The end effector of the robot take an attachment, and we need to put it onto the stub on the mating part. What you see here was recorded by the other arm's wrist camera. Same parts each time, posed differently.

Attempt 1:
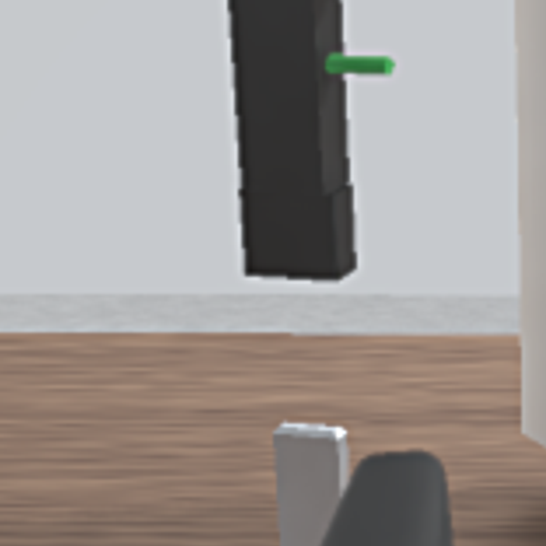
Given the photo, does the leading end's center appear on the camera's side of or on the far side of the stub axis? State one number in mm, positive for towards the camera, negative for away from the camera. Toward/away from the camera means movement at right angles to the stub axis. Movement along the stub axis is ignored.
0.0
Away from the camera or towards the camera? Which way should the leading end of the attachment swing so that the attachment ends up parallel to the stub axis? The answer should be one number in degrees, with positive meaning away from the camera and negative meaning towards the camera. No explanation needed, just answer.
0
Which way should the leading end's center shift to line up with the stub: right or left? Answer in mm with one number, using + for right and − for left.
0.0
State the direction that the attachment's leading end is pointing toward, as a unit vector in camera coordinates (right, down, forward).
[0.00, 0.93, 0.36]
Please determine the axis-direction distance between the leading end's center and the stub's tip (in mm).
24.5

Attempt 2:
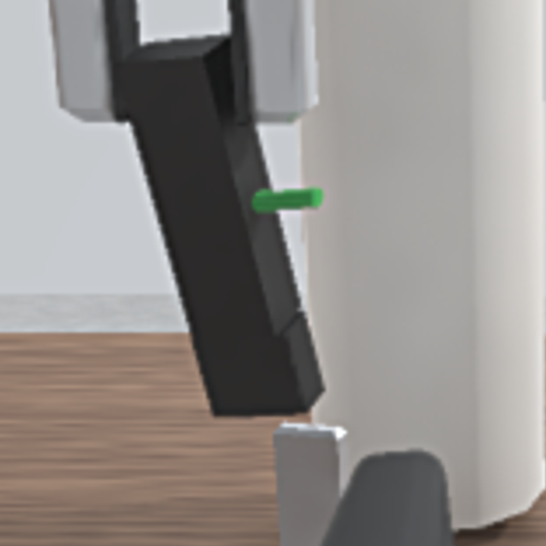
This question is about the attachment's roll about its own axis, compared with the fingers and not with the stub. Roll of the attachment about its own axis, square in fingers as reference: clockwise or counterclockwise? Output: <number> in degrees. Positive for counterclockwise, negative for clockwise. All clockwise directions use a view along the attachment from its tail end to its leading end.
-9
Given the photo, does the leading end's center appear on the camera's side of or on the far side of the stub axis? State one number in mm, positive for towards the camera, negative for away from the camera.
+12.4
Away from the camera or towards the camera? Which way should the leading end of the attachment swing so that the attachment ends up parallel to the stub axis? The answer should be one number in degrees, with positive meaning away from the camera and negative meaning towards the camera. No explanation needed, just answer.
-6
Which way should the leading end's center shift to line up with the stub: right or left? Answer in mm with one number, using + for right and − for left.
+5.8
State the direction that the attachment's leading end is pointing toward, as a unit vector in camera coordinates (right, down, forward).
[0.16, 0.87, 0.47]
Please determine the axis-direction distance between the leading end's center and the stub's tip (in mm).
8.0

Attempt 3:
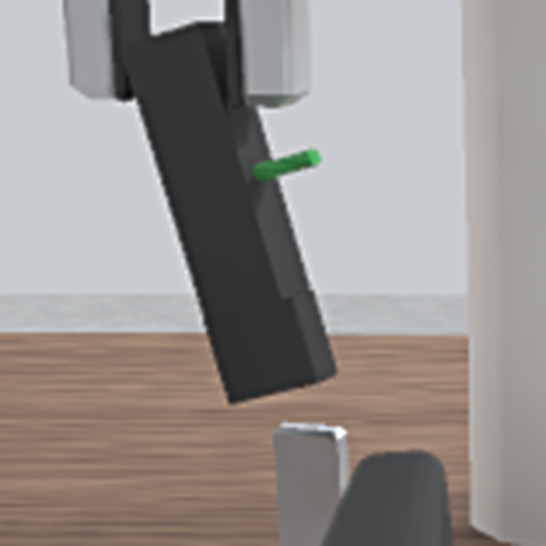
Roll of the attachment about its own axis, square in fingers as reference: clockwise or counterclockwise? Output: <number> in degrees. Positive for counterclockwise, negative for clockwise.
-1
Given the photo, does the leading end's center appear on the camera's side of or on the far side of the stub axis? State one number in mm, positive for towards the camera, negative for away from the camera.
+9.6
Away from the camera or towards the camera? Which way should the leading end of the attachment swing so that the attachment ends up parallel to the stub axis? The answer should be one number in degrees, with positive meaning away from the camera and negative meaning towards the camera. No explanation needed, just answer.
+13
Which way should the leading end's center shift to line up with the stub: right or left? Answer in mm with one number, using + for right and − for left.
+3.5
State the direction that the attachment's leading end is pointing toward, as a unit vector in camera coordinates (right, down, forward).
[0.26, 0.95, 0.17]
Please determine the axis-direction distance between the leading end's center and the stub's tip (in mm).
9.3

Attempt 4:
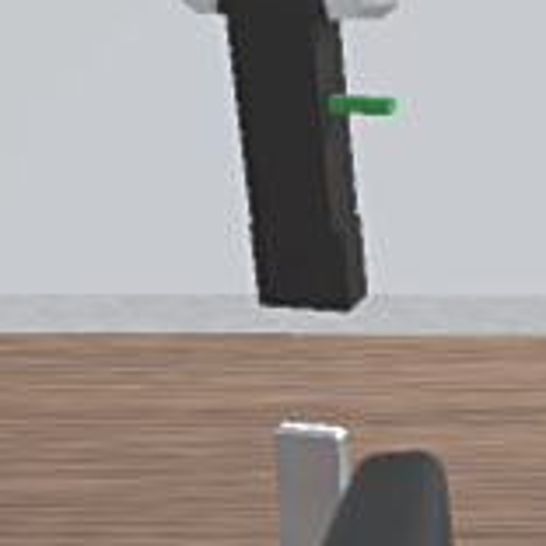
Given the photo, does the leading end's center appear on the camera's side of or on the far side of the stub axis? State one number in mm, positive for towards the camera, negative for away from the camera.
-4.0
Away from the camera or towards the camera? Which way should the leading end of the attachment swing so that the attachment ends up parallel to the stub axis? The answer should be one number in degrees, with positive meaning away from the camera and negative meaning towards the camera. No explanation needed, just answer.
-7
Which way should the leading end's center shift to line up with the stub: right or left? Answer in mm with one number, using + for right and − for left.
-1.7
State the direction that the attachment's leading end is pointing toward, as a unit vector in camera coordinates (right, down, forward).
[0.03, 0.88, 0.47]
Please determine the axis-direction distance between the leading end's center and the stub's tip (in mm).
19.1

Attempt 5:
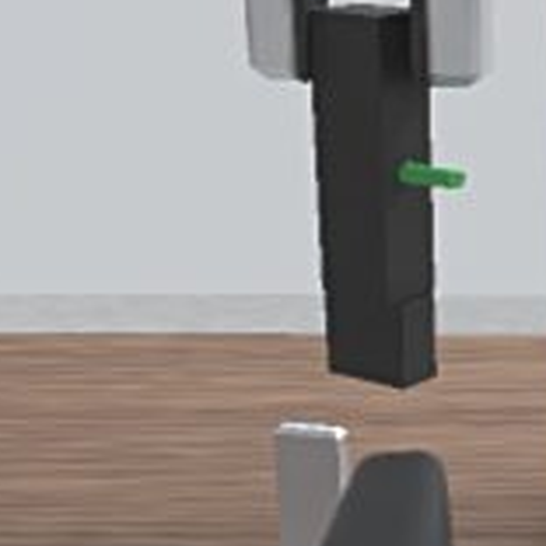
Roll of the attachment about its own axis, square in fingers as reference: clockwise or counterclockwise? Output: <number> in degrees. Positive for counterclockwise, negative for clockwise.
-21
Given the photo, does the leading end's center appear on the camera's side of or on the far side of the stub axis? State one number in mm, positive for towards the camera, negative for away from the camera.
+8.4
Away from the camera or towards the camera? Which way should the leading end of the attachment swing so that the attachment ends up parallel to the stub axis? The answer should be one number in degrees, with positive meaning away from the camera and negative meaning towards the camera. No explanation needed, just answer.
0
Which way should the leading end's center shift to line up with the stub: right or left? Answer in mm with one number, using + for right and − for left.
-11.4
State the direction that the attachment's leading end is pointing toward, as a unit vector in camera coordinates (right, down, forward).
[0.00, 0.93, 0.36]
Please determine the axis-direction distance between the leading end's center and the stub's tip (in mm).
10.6

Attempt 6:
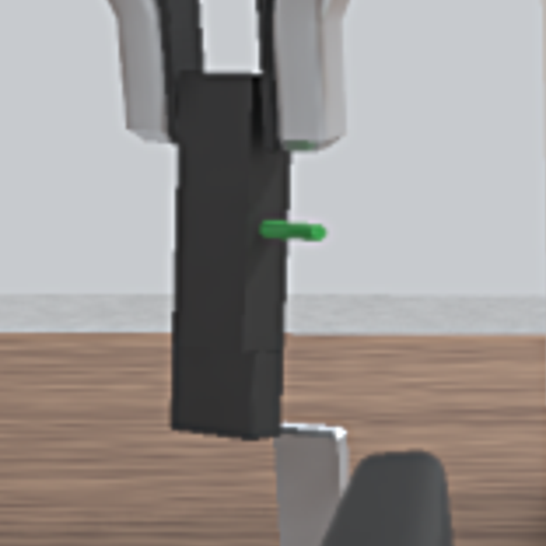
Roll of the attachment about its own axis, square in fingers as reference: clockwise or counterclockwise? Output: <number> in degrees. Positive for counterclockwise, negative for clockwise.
-8
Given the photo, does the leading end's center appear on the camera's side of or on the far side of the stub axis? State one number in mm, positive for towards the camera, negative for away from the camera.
+4.3
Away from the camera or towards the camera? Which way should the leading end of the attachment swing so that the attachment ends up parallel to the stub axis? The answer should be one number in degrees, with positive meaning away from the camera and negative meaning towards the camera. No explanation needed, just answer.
+11
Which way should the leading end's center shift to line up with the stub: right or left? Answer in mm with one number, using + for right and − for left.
+12.8
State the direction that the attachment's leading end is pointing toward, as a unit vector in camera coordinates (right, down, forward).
[-0.06, 0.99, 0.15]
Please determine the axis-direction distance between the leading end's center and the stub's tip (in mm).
1.2
